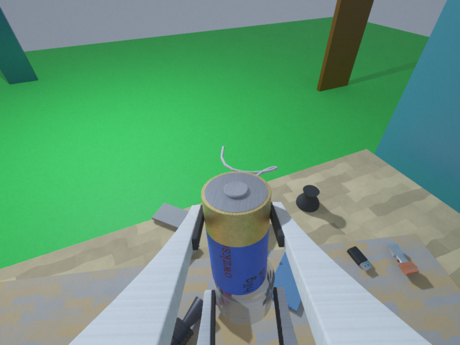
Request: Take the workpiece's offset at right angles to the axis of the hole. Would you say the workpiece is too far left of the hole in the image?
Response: Yes
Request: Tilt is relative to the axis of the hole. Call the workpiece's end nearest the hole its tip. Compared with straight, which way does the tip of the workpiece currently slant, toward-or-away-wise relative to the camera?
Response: Toward the camera
